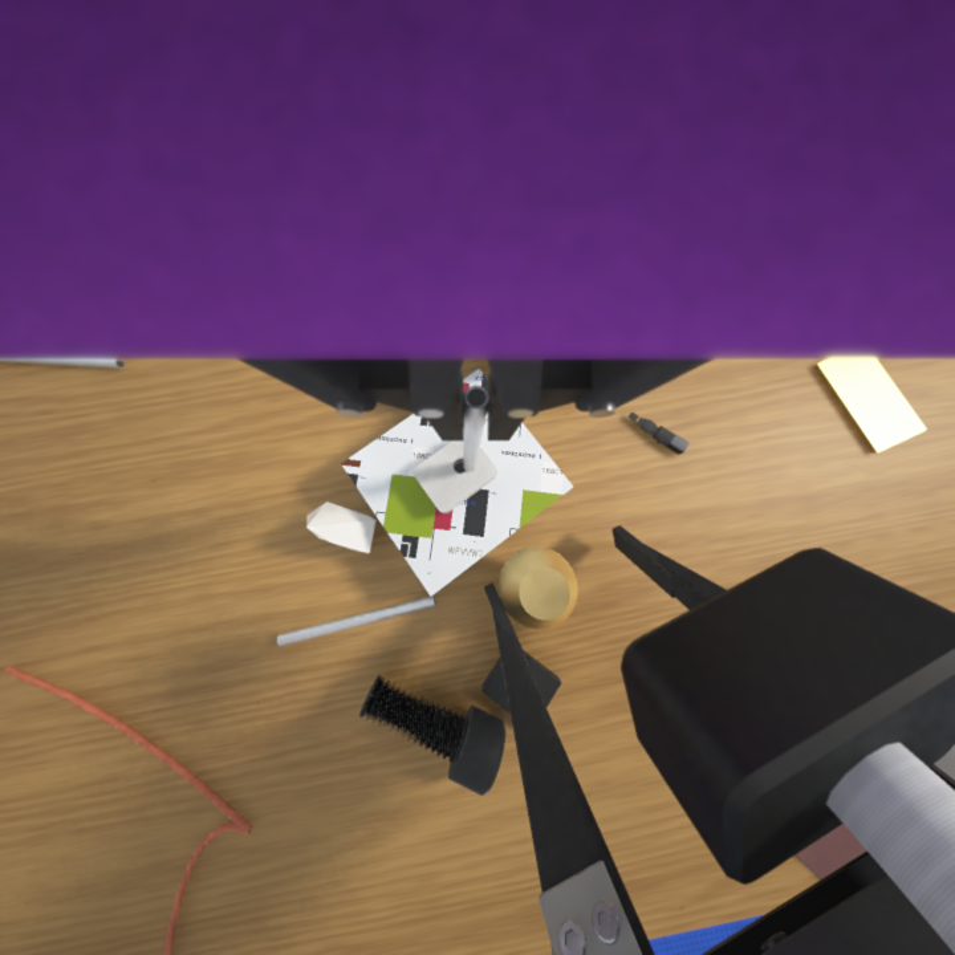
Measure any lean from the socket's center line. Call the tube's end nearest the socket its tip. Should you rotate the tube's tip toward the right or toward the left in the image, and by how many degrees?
Toward the right, 2.1°
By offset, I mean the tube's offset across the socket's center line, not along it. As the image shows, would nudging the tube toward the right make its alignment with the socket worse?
Yes
